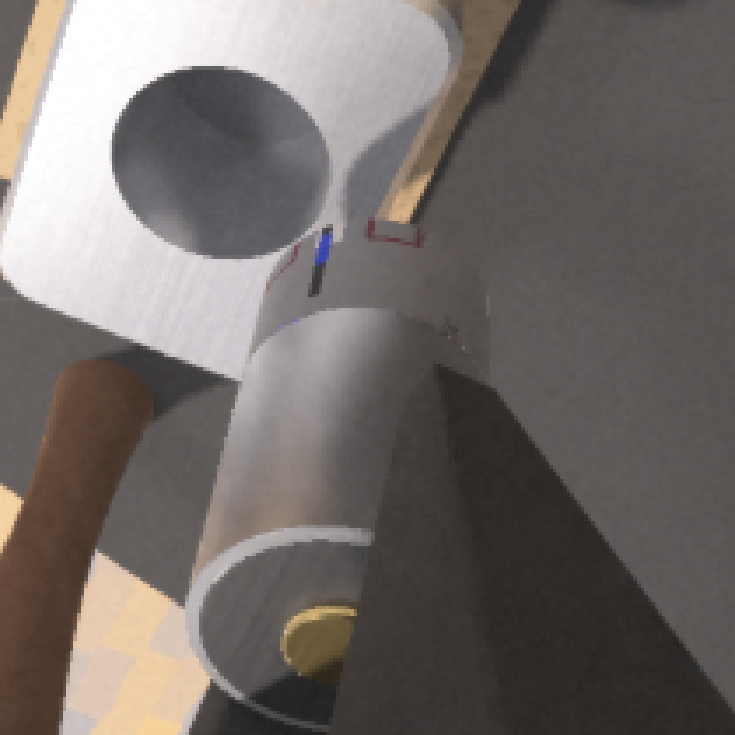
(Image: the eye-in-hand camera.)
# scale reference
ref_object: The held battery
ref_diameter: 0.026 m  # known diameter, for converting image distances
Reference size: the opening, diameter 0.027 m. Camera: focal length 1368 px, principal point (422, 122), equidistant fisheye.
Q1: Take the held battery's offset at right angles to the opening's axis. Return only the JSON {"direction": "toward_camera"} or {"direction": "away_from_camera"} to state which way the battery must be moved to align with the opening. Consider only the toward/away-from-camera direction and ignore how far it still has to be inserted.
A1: {"direction": "toward_camera"}

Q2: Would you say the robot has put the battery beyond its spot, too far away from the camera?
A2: Yes

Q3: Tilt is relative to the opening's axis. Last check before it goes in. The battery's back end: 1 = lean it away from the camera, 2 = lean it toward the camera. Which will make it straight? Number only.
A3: 1

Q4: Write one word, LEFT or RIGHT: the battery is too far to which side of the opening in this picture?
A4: RIGHT
